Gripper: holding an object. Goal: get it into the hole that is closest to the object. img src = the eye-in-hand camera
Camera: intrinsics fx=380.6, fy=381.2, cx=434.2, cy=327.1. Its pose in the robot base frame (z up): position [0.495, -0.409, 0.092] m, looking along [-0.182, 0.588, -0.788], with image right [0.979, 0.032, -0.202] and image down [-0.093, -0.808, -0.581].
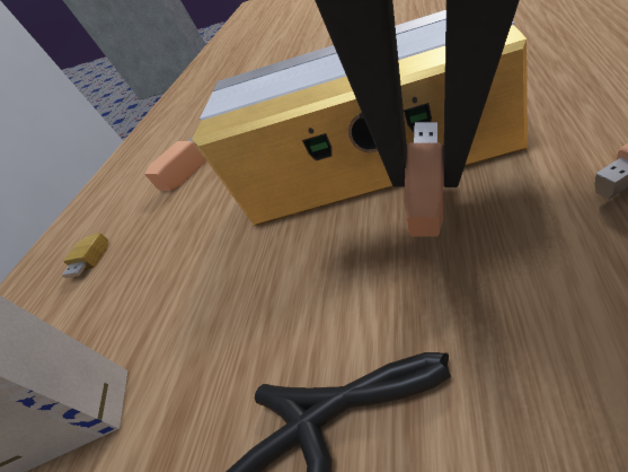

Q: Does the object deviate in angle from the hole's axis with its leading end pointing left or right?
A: Right

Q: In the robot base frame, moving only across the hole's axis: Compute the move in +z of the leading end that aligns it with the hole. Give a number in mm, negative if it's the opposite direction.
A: 0

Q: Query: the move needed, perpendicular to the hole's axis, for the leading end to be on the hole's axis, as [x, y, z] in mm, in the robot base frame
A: [-1.4, -0.3, 0.2]

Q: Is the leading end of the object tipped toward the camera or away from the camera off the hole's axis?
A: Toward

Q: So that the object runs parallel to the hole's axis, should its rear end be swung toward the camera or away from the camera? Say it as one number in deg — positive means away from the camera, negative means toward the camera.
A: -14.4

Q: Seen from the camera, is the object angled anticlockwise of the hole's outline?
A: No

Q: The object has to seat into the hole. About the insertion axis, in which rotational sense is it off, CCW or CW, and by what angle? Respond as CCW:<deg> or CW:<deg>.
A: CW:10.1

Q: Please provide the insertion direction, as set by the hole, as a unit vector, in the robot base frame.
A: [-0.19, 0.98, 0.00]
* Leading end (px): (426, 130)
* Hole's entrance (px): (418, 118)
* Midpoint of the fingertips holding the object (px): (425, 175)
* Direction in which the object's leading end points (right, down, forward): [0.02, -0.93, 0.36]

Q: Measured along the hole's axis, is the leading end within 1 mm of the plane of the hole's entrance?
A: No
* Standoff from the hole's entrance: 10 mm
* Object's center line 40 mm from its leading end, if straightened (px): (446, 193)
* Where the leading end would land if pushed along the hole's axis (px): (422, 118)
